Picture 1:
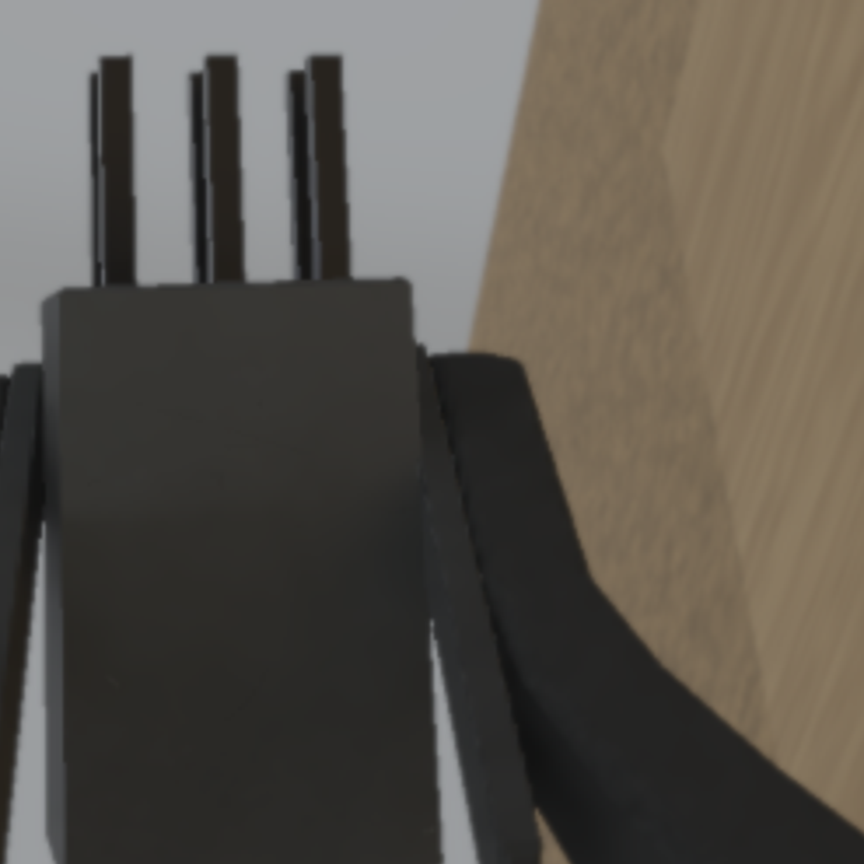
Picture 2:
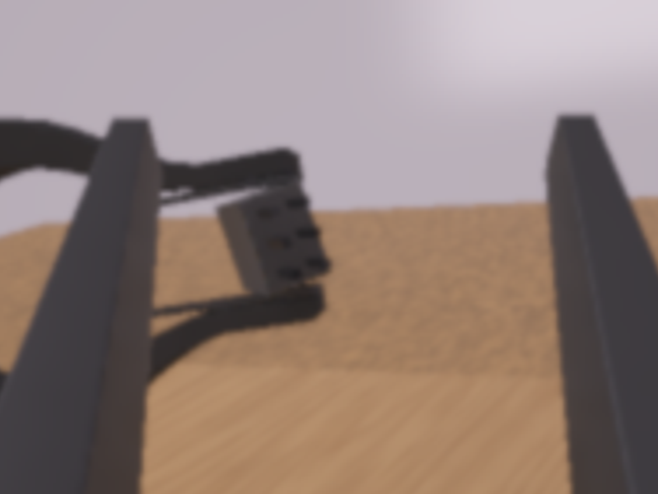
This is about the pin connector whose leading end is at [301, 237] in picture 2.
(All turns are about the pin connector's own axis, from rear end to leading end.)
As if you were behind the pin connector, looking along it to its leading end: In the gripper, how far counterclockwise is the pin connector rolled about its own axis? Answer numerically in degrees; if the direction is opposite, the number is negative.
-9.3
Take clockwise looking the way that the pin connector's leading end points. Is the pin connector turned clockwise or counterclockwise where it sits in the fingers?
Clockwise
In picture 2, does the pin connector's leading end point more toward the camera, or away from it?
Toward
